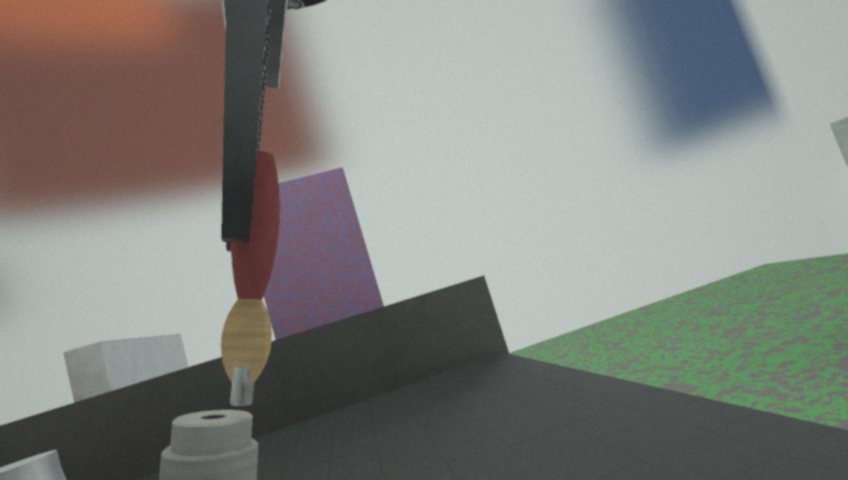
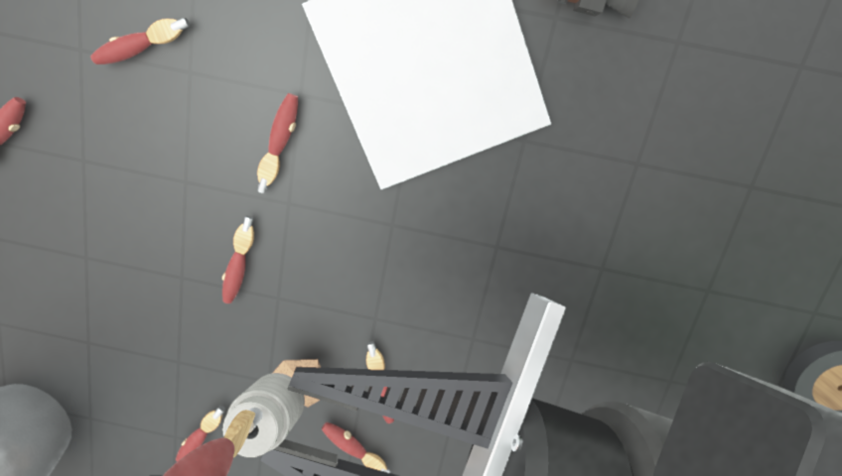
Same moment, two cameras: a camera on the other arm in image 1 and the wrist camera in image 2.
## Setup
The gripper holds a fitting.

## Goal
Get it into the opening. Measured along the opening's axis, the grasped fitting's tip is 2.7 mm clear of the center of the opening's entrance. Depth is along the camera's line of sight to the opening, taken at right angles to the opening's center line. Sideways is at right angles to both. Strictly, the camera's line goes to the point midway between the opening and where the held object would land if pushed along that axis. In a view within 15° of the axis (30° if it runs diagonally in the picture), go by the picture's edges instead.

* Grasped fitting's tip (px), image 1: (241, 403)
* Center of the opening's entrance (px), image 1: (213, 416)
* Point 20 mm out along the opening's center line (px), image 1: (219, 320)
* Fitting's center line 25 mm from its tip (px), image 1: (251, 284)
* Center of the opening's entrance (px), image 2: (249, 430)
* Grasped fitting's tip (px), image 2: (254, 415)
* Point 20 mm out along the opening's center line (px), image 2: (218, 465)
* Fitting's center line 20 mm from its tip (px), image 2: (226, 445)
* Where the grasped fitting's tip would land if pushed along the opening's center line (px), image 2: (258, 411)
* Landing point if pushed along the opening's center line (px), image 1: (240, 417)

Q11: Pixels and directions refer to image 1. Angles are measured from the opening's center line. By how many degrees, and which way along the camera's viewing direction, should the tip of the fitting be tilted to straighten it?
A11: 2° toward the camera

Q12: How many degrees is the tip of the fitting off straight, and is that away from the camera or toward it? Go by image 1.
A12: 2°, away from the camera

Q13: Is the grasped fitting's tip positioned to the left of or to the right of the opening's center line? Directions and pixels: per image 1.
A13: Right

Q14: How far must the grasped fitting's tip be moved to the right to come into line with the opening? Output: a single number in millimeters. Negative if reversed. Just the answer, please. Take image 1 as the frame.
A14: -5

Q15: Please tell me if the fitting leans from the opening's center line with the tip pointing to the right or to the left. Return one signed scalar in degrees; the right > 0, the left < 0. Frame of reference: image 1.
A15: -1

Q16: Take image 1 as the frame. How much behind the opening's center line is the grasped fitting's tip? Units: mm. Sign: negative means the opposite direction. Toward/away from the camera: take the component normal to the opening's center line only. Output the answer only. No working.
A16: -2

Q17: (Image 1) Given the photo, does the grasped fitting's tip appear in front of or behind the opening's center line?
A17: In front
